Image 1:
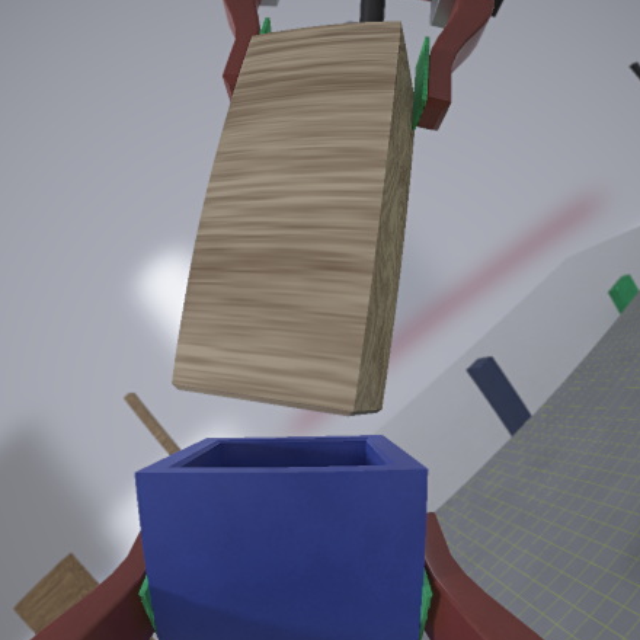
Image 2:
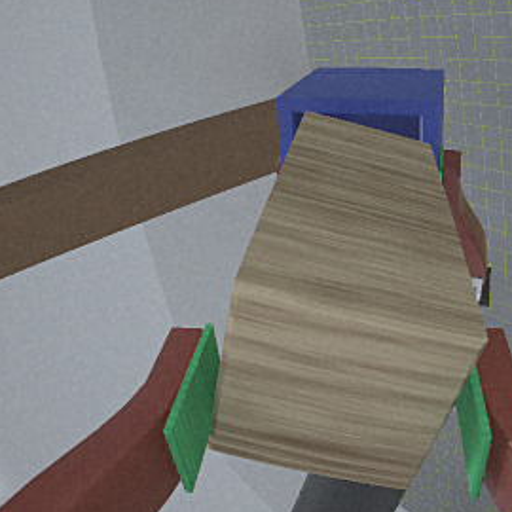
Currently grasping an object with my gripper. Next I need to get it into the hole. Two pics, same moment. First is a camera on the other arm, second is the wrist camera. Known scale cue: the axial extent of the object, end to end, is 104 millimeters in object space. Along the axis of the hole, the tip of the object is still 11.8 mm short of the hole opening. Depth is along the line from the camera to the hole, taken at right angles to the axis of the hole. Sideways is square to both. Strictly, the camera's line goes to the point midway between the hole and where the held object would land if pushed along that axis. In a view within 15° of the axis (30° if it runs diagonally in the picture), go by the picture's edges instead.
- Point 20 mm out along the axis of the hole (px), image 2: (345, 197)
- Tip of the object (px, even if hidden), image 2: (351, 183)
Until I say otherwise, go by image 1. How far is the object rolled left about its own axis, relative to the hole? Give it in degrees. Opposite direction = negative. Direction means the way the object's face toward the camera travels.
16
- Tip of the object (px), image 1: (288, 402)
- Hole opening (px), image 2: (357, 175)
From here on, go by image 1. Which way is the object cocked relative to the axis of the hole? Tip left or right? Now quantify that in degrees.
Left, 9°
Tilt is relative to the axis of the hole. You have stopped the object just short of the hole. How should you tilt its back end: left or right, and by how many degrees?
Left, 9°
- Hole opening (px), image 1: (287, 449)
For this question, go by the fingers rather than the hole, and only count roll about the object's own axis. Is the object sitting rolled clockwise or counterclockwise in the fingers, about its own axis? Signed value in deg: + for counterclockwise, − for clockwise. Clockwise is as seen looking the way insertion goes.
-16
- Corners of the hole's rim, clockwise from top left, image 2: (293, 113), (420, 117), (417, 234), (301, 226)
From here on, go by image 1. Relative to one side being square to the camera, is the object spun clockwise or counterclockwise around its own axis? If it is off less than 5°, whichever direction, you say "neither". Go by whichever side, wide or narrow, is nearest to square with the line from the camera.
Clockwise
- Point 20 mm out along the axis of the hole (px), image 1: (285, 369)
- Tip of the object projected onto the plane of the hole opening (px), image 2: (358, 171)
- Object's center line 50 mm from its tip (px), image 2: (345, 257)
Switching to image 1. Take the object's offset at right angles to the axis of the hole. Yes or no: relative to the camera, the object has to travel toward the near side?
Yes
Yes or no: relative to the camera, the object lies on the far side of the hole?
Yes
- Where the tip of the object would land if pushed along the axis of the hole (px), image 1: (289, 448)
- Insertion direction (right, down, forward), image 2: [0.18, -0.42, 0.89]
